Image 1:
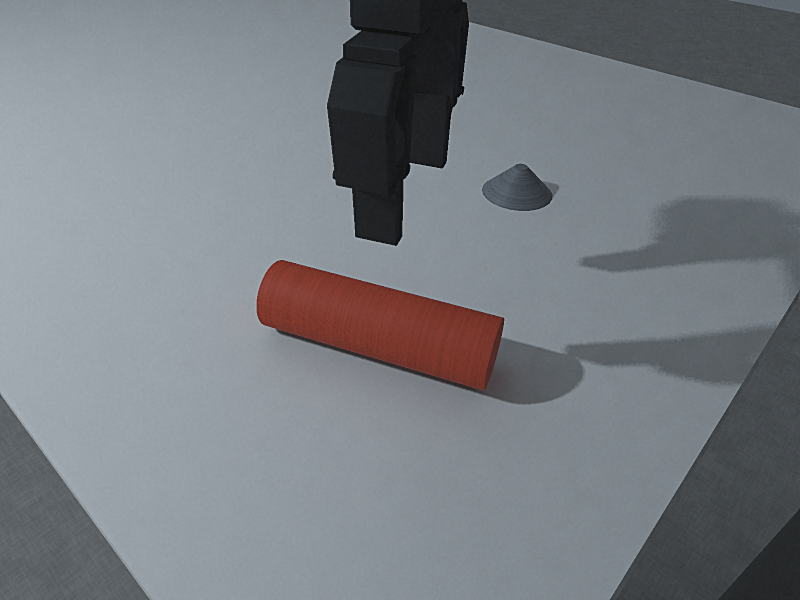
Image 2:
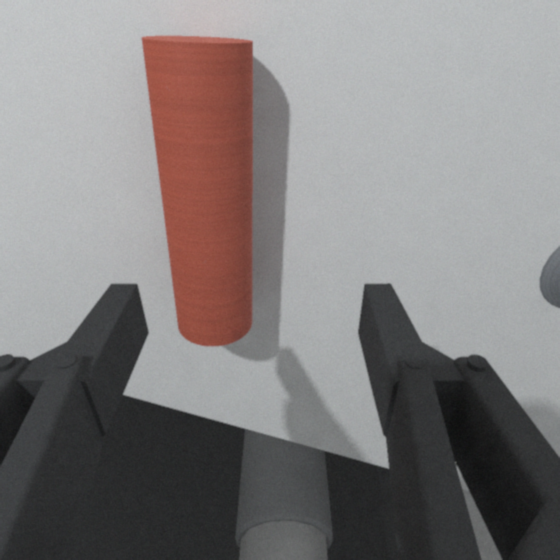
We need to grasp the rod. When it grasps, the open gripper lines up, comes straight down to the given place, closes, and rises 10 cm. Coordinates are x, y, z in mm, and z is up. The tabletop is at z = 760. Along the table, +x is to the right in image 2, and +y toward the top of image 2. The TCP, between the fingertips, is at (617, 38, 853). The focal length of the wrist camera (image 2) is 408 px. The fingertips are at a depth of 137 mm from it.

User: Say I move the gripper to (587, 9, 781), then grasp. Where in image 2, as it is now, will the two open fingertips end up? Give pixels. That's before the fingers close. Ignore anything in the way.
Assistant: (136, 271) and (276, 271)

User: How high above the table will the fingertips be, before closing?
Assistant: 21 mm

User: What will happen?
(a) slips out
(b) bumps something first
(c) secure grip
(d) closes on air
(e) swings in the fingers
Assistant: c
